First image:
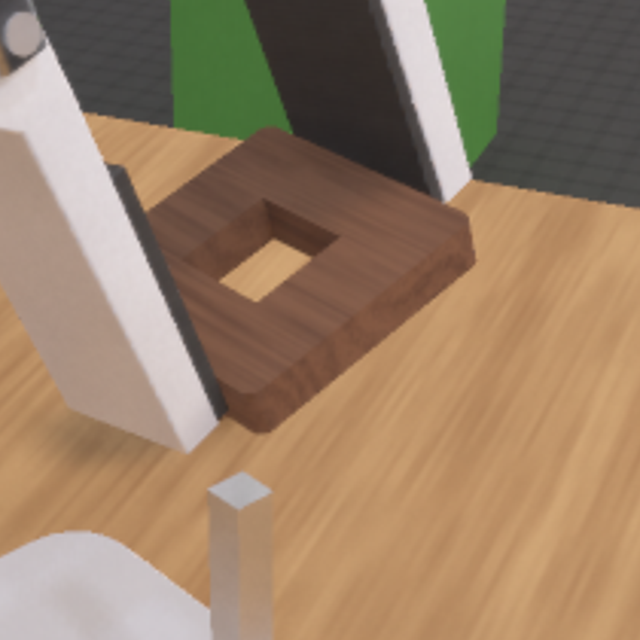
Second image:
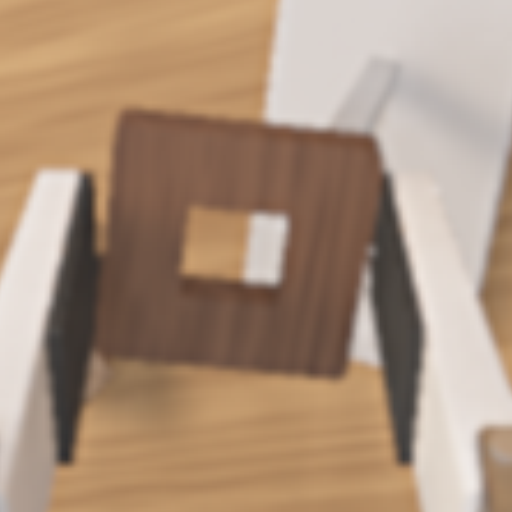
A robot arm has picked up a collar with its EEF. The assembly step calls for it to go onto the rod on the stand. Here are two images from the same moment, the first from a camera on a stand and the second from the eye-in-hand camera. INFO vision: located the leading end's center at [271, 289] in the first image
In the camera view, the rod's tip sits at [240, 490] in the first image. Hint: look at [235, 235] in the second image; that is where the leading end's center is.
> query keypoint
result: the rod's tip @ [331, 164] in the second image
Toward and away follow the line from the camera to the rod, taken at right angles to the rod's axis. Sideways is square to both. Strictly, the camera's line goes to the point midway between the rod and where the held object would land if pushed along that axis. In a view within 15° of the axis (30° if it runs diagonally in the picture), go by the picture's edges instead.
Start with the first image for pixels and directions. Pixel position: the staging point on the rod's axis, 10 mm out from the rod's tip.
[239, 430]
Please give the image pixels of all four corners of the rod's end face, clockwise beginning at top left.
[207, 489], [242, 471], [273, 491], [238, 510]
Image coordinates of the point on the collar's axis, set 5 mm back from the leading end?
[263, 261]
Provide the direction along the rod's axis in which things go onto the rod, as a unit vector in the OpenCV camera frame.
[0.03, 0.87, 0.50]
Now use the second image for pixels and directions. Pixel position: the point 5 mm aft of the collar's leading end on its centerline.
[235, 250]
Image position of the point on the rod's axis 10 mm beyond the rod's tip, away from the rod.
[320, 186]
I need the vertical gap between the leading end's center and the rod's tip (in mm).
26 mm
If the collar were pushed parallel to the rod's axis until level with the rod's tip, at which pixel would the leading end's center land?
[275, 175]
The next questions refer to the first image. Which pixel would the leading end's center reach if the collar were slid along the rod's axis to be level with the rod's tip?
[271, 450]
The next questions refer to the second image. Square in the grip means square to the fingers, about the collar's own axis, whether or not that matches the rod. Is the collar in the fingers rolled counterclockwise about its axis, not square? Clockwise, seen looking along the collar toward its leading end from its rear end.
No
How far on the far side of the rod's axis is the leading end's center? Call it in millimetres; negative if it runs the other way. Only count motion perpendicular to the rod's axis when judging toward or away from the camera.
7
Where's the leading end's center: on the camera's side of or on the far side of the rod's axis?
Far side
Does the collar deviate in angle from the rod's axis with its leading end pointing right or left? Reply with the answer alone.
Left
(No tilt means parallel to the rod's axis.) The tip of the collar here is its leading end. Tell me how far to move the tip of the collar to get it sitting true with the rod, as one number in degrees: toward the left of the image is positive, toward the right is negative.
-15°
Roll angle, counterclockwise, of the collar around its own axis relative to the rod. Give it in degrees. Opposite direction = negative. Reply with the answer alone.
0
